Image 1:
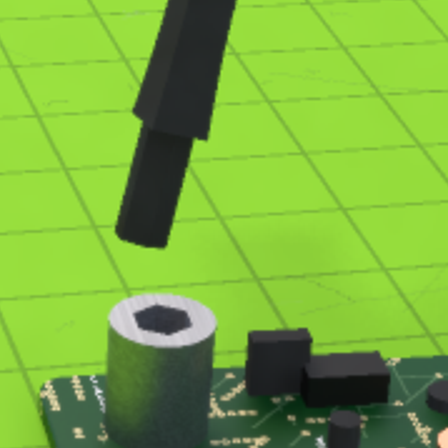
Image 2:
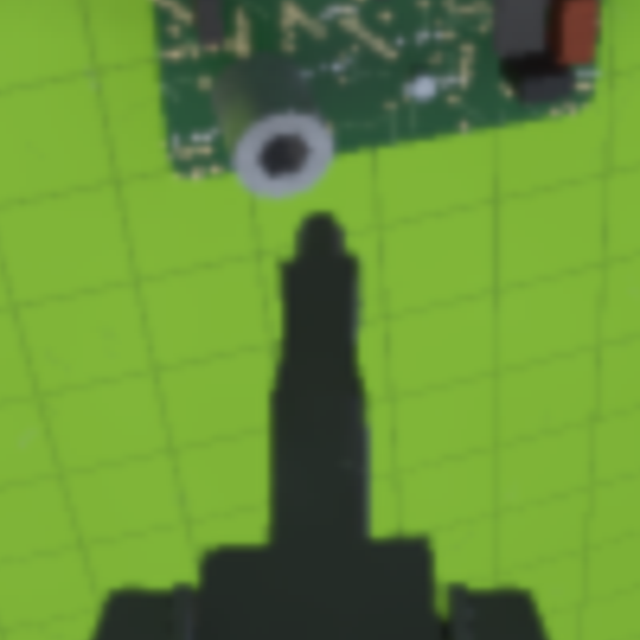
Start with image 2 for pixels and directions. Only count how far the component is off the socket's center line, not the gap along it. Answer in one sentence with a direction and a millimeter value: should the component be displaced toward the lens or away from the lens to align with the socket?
It should be displaced 3.9 mm toward the lens.
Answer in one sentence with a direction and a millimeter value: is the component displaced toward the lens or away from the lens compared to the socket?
It is displaced 3.9 mm away from the lens.
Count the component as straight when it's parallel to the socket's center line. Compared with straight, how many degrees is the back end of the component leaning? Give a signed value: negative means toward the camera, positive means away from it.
-18°
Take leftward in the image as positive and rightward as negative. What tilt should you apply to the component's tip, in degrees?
9°
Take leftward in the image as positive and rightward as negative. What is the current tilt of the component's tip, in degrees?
-9°
